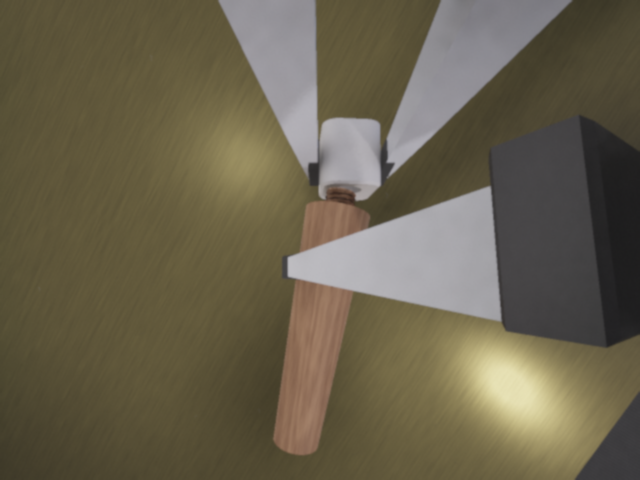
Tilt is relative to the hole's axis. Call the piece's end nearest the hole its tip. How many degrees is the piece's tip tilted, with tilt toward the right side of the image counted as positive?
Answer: 10°
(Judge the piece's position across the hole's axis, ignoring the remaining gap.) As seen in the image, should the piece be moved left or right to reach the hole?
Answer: Right
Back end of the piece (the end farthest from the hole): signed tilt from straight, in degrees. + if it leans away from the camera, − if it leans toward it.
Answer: -6°
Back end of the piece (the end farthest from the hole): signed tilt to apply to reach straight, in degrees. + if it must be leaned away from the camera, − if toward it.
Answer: 6°
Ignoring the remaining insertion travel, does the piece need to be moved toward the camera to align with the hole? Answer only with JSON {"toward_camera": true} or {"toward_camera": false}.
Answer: {"toward_camera": false}
